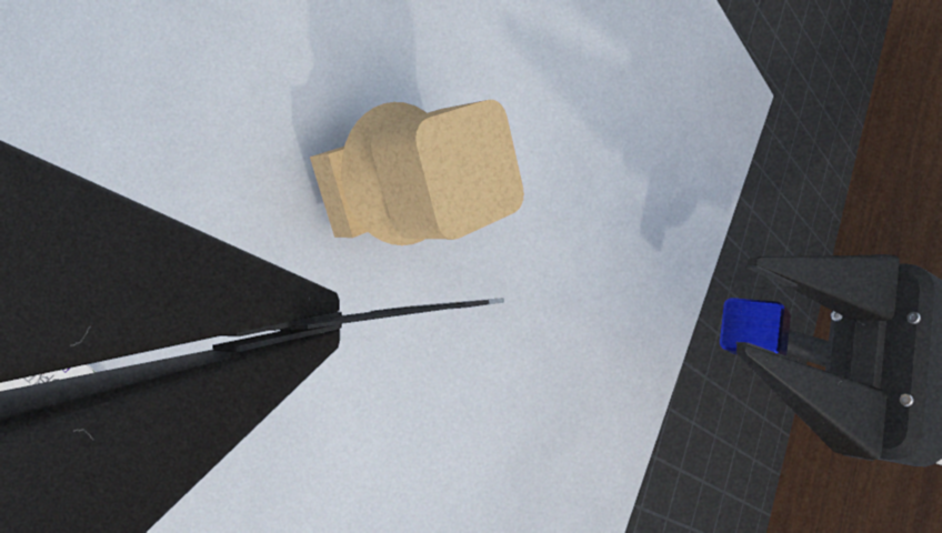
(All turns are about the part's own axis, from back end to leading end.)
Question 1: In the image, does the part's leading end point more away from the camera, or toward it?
away

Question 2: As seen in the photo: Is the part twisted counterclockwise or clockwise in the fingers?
counterclockwise

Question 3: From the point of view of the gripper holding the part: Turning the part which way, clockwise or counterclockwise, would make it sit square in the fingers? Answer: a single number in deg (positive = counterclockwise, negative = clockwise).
-6

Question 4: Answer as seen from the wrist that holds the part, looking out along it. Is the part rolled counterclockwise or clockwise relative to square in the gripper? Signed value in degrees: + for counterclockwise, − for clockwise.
6
